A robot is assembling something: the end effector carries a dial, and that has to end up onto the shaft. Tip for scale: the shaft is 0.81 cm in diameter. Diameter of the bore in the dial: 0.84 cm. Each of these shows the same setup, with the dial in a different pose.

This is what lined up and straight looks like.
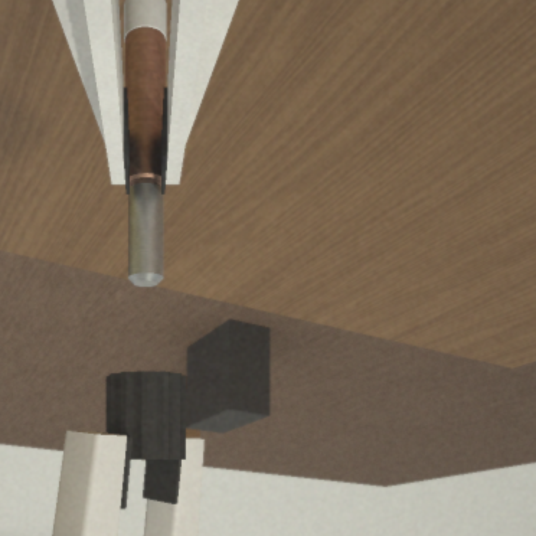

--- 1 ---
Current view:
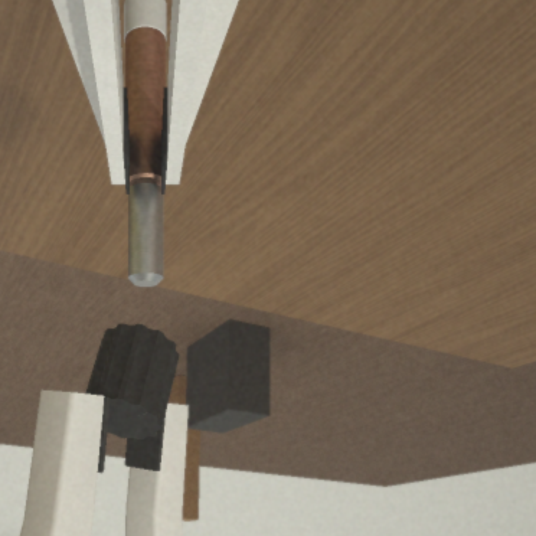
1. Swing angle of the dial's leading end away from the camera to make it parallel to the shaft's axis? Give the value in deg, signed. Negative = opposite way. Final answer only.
-24
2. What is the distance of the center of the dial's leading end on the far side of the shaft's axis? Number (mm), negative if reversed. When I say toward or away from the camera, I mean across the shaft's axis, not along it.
1
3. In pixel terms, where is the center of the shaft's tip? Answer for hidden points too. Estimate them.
(145, 283)

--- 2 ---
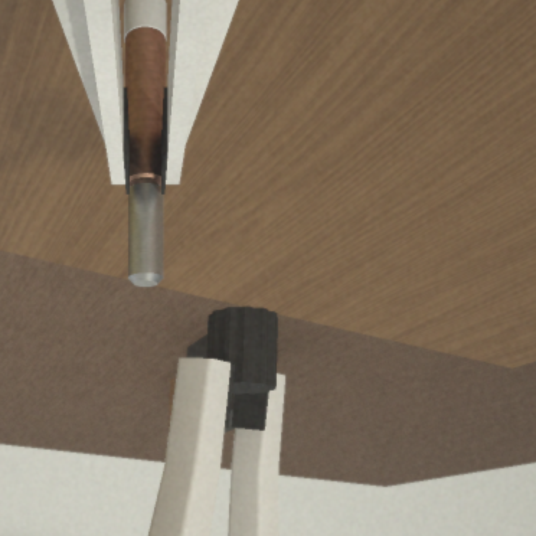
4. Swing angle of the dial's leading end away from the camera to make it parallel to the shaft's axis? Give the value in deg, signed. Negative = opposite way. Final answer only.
-4
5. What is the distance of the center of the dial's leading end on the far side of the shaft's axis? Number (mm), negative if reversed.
25
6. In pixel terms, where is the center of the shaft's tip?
(145, 283)

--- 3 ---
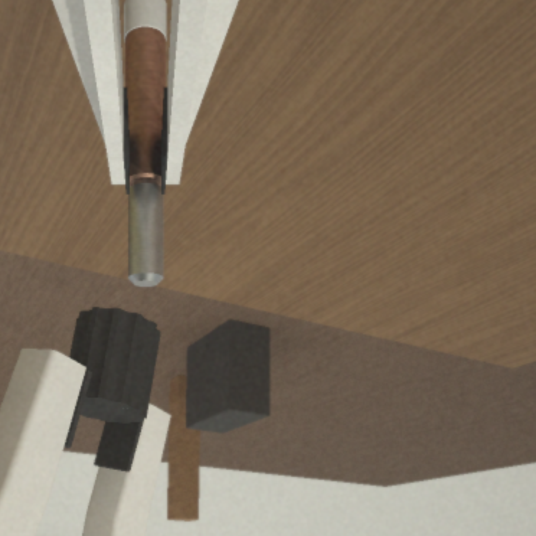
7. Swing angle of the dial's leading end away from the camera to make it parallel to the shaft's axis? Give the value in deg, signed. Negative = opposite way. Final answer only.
-11
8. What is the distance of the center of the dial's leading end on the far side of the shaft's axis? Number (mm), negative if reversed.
-8
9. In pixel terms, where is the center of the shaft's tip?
(145, 283)

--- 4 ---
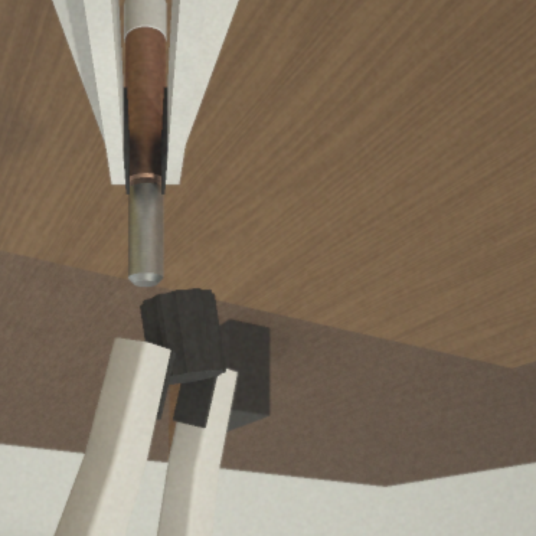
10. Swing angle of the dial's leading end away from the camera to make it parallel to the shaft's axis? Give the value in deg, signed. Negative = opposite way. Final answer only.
-1
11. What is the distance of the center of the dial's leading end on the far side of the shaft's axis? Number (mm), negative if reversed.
9
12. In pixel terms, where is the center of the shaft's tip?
(145, 283)

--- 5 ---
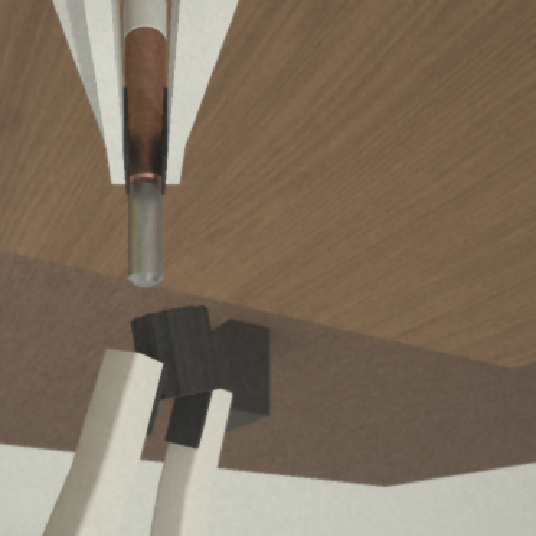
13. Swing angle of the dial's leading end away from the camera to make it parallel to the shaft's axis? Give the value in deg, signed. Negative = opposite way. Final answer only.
4
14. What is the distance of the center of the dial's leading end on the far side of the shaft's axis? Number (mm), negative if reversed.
3
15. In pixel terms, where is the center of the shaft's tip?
(145, 283)

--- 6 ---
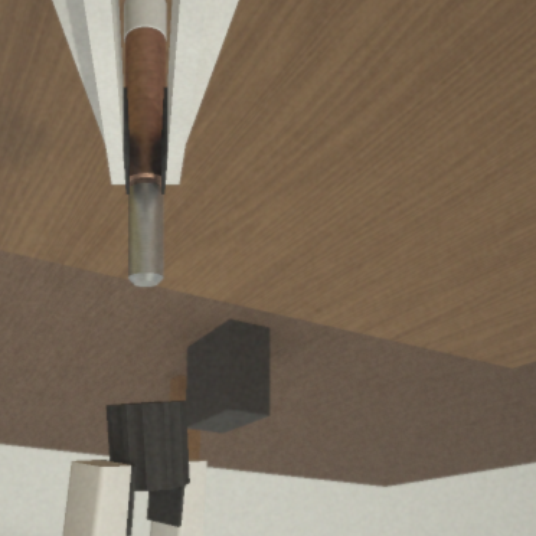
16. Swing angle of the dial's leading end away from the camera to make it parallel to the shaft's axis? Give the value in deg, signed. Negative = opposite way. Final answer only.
6
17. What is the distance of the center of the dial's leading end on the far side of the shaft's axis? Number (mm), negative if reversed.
0
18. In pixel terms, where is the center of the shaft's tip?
(145, 283)

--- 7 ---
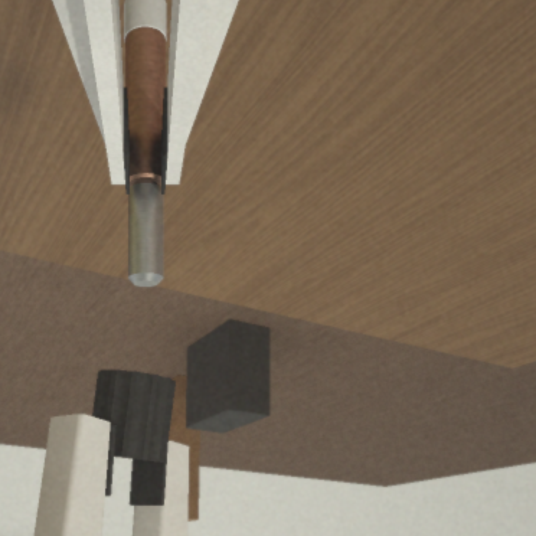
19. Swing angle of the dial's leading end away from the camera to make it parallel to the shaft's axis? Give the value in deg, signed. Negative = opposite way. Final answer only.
0
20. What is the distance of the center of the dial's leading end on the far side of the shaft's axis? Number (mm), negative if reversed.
2
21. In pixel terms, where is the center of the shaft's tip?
(145, 283)
